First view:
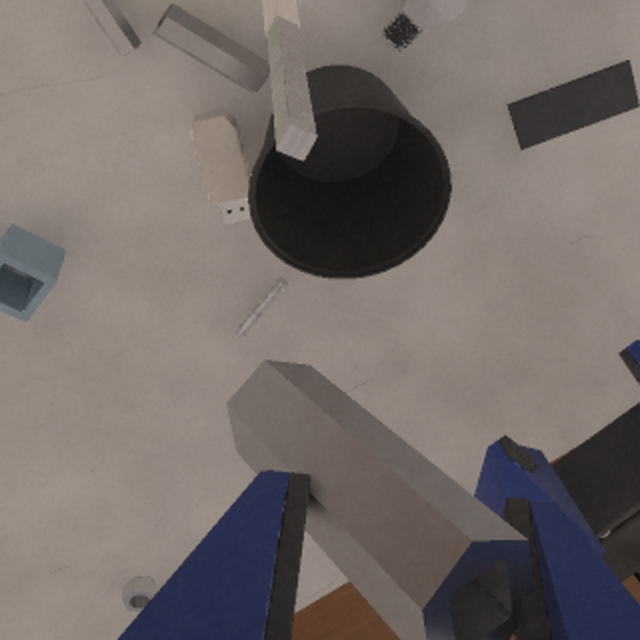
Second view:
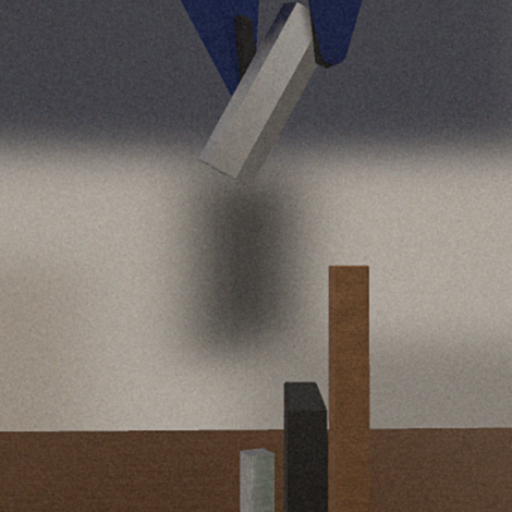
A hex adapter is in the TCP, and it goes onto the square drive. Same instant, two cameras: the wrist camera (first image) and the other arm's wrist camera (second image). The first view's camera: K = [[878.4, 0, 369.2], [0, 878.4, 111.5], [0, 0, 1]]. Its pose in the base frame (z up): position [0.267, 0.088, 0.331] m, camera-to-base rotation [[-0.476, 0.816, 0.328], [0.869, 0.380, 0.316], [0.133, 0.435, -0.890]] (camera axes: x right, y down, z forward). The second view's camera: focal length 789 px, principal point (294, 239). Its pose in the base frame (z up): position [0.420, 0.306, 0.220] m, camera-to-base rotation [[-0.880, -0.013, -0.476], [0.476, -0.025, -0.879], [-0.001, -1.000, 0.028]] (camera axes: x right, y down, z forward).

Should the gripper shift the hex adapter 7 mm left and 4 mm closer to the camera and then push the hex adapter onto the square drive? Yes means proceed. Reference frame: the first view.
No. That move goes the wrong way. Swing the hex adapter's tail end 25° left and 14° farther from the camera, pivoting on its leading end. Turn it 33° clockwise, as seen from its tail end. Shift the hex adapter 7 mm right and 4 mm closer to the camera. Then slide it straight on.
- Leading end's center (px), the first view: (273, 406)
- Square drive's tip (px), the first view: (296, 142)
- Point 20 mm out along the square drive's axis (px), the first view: (303, 194)
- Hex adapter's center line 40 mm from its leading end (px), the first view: (456, 581)
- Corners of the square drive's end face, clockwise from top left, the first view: (289, 124), (317, 136), (303, 161), (275, 149)
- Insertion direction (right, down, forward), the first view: [-0.13, -0.44, 0.89]
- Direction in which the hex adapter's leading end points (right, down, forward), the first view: [-0.53, -0.14, 0.83]
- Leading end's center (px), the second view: (223, 173)
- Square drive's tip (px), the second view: (257, 452)
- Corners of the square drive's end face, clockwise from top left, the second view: (239, 451), (263, 448), (274, 453), (250, 456)
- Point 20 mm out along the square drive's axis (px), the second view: (257, 369)
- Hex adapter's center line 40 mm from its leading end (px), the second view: (302, 30)
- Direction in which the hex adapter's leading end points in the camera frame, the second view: [-0.48, 0.88, 0.00]
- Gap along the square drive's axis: 67 mm
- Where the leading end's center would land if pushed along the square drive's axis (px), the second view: (223, 451)
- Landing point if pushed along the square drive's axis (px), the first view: (261, 162)
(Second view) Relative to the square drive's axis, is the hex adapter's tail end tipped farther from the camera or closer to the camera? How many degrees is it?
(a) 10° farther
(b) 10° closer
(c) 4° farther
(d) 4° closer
d
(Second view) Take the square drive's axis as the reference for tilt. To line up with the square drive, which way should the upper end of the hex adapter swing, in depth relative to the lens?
Away from the lens
